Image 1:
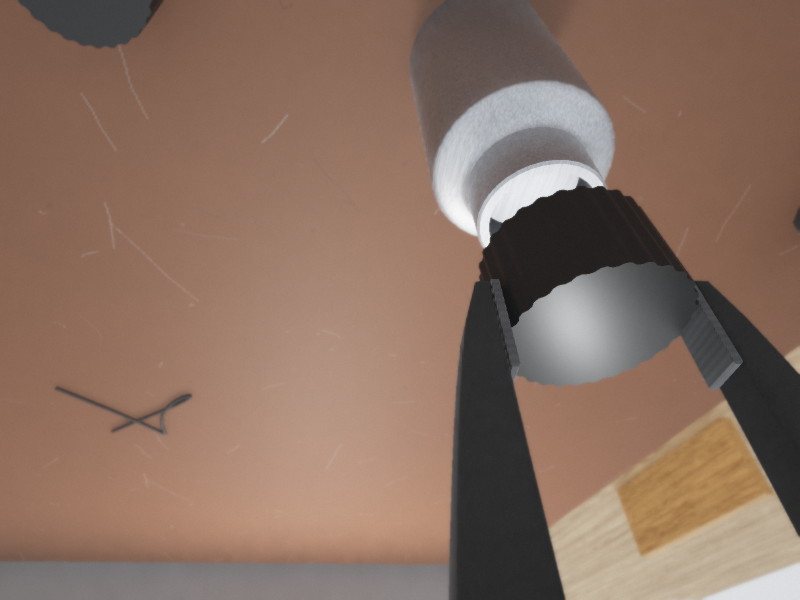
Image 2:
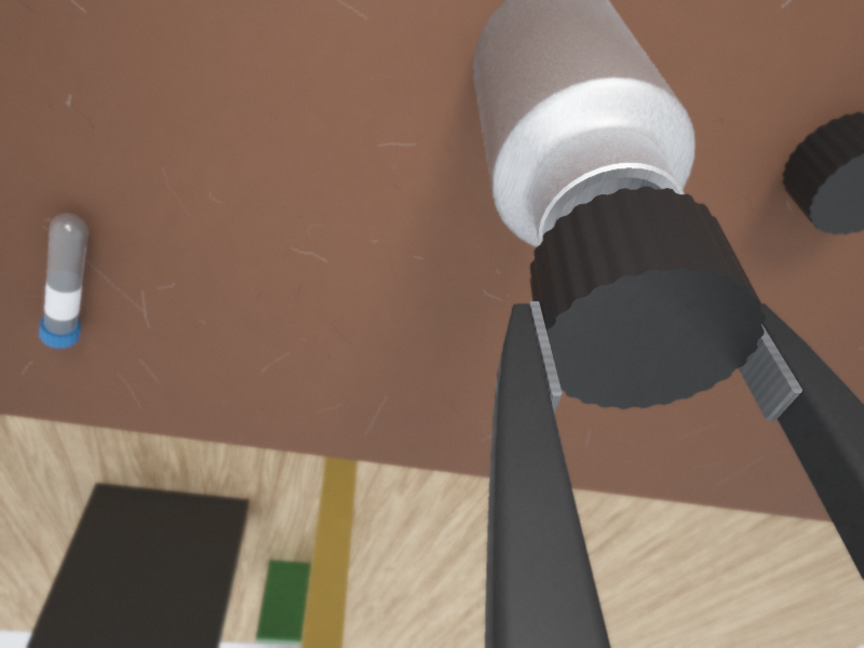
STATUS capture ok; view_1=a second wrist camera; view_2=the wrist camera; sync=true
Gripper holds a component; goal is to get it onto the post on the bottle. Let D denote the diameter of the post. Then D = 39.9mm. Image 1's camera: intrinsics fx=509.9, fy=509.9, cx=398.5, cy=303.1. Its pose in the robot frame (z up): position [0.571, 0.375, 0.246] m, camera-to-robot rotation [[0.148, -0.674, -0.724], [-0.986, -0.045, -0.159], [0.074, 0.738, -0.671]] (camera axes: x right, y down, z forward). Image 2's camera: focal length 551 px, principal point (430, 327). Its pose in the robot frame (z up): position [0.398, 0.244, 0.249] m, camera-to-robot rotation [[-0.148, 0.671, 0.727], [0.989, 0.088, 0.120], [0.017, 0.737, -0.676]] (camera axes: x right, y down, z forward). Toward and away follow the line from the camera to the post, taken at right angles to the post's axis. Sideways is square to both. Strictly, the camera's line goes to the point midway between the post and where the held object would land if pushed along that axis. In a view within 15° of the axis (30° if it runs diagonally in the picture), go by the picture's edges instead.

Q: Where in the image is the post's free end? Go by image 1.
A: (542, 219)

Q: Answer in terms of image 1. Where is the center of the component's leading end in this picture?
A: (561, 256)

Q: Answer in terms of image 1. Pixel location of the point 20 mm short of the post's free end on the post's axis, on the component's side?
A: (561, 264)

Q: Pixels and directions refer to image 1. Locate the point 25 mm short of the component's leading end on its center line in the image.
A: (594, 323)

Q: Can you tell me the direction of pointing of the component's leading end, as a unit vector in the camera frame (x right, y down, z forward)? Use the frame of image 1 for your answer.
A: [-0.13, -0.74, 0.66]

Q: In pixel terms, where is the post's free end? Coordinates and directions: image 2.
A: (611, 229)

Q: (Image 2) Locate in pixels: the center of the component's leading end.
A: (622, 266)

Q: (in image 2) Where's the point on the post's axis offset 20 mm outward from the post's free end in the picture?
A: (630, 277)

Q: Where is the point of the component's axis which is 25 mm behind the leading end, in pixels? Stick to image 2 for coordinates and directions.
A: (645, 339)

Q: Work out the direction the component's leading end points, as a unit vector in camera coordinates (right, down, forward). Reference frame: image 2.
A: [0.03, -0.73, 0.68]

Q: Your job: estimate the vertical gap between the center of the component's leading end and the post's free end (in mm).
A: 16.0 mm

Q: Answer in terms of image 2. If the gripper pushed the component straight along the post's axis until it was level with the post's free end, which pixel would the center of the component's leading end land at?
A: (608, 227)

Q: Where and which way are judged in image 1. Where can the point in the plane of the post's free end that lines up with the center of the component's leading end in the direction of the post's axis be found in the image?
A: (545, 220)

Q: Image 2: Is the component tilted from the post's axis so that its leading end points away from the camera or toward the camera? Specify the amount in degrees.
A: Away, 2°

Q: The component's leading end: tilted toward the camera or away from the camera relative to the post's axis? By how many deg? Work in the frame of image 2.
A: Away, 2°

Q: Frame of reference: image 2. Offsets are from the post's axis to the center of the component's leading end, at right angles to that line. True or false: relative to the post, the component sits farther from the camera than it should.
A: False

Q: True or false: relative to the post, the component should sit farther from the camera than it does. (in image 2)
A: True

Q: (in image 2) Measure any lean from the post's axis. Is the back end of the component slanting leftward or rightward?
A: It slants leftward.

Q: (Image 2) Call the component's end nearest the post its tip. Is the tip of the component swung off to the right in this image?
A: Yes.

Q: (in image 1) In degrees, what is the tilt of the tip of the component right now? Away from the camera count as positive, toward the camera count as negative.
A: -2°
